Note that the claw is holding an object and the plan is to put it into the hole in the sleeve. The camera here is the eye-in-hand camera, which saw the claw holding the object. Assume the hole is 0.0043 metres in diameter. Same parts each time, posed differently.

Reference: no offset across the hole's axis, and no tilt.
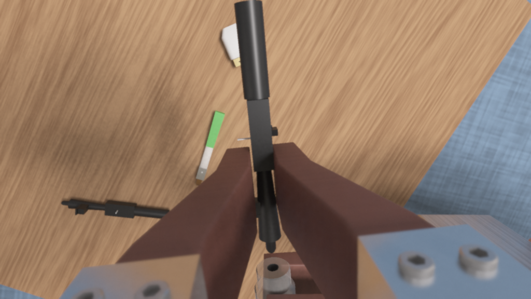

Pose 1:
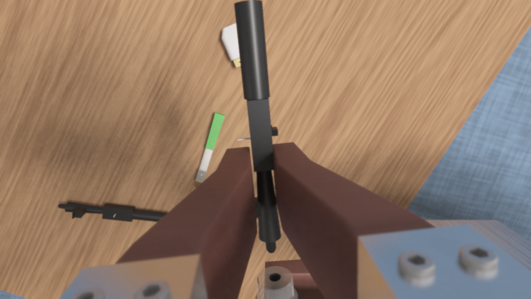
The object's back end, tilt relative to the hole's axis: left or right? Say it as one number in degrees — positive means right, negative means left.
0
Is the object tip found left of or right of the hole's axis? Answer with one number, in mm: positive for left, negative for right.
0
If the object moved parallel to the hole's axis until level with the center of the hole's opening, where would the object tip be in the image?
[273, 268]

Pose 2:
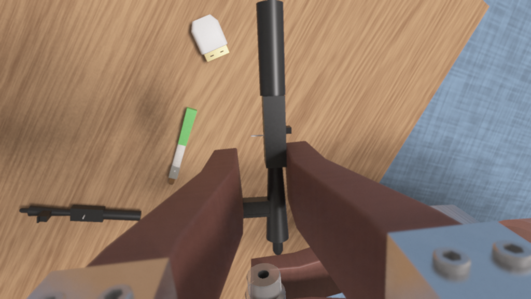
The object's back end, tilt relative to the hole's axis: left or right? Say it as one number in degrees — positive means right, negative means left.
2
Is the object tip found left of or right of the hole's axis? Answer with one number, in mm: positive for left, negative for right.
-6
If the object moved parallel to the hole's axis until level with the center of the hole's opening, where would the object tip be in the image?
[279, 275]

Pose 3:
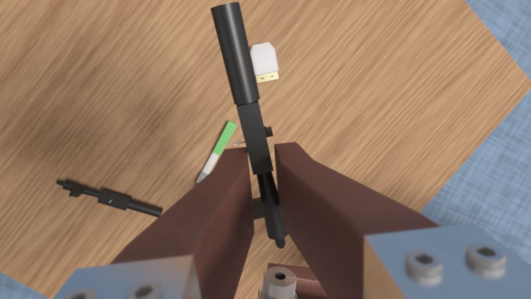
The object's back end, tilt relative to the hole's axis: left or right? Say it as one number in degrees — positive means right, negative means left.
-17
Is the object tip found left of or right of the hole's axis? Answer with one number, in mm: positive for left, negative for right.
1
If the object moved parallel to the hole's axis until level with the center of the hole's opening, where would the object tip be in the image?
[277, 276]

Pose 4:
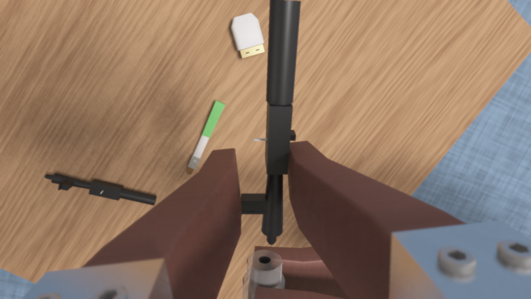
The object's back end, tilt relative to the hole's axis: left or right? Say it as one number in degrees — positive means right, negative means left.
1
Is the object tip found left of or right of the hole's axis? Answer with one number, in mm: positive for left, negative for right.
-2
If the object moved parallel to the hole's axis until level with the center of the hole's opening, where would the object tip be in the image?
[271, 247]

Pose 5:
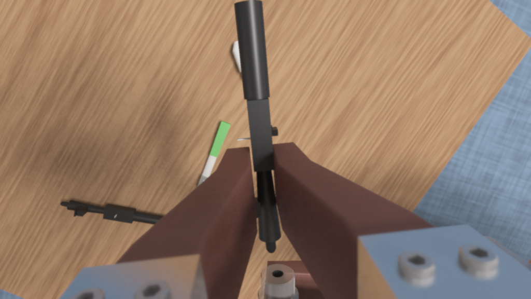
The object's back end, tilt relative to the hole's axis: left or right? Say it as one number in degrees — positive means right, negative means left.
-3
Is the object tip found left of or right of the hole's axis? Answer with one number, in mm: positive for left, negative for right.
2
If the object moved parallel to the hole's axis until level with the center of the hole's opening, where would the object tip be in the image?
[272, 274]
